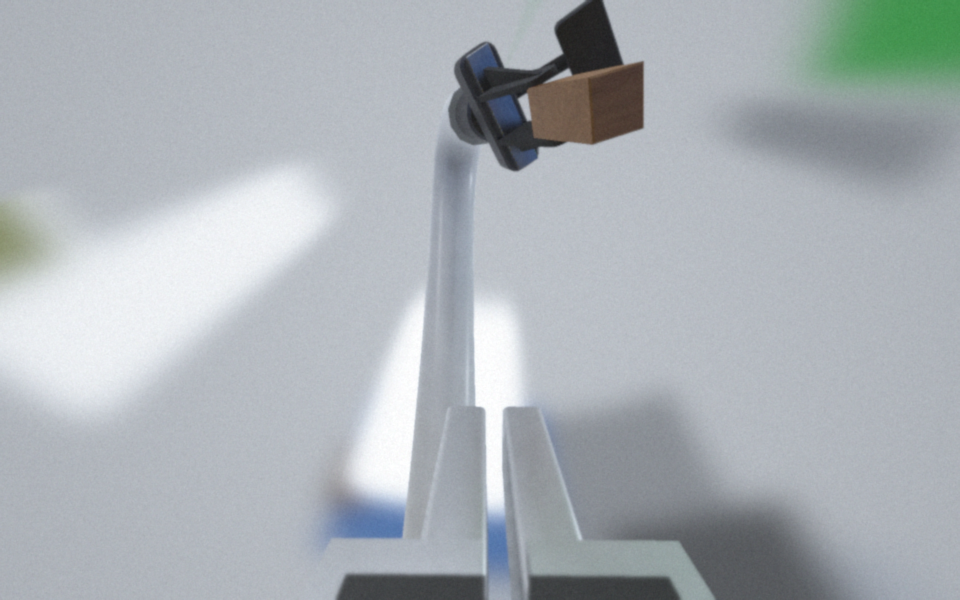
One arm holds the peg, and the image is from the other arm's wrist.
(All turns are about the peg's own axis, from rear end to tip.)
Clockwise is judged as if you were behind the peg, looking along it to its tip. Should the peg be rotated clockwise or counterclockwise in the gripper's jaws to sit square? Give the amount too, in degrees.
Clockwise, 15.6°
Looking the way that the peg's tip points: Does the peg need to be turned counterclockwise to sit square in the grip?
No
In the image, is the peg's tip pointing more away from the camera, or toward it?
Toward
